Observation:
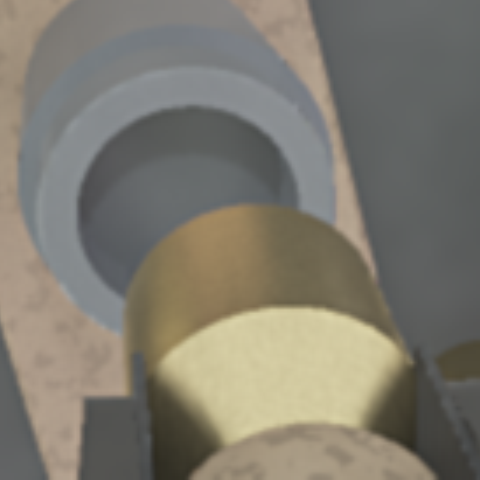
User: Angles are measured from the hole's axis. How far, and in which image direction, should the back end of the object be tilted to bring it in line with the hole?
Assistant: 3° to the right

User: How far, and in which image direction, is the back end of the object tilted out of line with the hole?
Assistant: 3° to the left

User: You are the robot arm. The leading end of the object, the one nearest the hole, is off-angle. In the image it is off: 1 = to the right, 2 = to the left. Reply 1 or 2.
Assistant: 1

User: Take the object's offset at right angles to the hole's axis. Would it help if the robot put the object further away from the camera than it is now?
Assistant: No

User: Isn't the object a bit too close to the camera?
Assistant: No

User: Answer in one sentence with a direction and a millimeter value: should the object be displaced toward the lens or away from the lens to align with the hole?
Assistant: It should be displaced 3.6 mm toward the lens.

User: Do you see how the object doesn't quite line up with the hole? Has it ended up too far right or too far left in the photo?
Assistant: It's ended up too far right.

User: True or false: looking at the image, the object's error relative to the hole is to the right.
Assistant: True

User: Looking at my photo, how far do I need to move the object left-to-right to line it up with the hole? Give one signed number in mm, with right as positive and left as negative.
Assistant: -1.9 mm

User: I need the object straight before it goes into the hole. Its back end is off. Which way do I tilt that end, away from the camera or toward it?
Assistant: Toward the camera.

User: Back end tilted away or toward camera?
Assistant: away

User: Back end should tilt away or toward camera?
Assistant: toward
